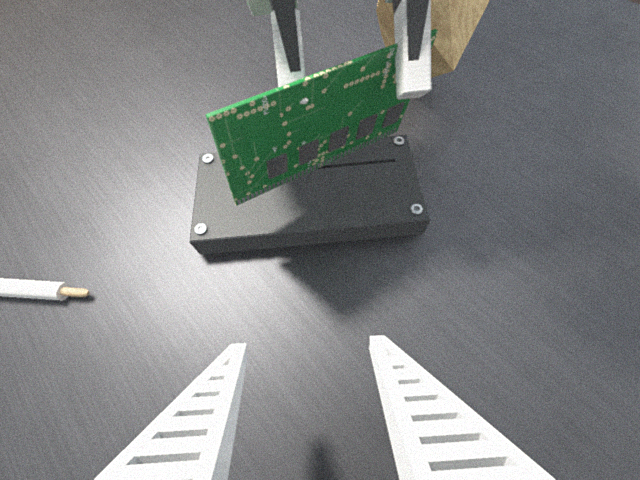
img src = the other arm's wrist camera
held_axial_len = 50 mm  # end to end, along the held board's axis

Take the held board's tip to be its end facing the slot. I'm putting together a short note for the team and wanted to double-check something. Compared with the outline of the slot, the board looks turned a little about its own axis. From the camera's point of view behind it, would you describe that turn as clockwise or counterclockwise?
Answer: Counterclockwise
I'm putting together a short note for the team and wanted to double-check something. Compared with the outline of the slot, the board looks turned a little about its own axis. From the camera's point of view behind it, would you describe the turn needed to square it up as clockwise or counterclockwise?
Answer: Clockwise
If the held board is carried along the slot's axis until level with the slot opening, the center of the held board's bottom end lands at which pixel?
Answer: (322, 185)
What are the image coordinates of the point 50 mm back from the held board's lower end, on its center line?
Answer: (334, 67)
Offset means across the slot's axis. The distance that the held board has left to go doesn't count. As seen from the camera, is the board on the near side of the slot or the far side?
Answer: near
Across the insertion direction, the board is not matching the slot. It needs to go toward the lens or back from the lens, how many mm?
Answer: Back from the lens, 11.4 mm.
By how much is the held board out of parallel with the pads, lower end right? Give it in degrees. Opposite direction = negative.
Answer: -6
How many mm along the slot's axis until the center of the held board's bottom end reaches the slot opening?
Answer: 14.8 mm
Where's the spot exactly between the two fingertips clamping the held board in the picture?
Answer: (354, 100)
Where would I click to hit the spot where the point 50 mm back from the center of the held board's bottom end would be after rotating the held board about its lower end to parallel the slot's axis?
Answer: (314, 59)
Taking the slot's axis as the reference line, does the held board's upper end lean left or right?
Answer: right
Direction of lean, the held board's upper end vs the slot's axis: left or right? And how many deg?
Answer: right, 7°
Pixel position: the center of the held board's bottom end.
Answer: (321, 165)
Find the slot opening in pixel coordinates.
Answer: (312, 167)
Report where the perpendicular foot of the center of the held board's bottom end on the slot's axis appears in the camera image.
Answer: (310, 146)
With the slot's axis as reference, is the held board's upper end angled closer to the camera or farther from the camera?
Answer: closer
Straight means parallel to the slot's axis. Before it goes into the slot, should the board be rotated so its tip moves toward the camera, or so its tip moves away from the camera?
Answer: It should be rotated so its tip moves toward the camera.
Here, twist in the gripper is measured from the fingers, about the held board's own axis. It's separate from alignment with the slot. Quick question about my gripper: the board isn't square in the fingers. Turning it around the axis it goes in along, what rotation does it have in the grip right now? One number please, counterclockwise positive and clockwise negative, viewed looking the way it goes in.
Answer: 26°
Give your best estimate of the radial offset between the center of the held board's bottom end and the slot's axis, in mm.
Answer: 12.3 mm
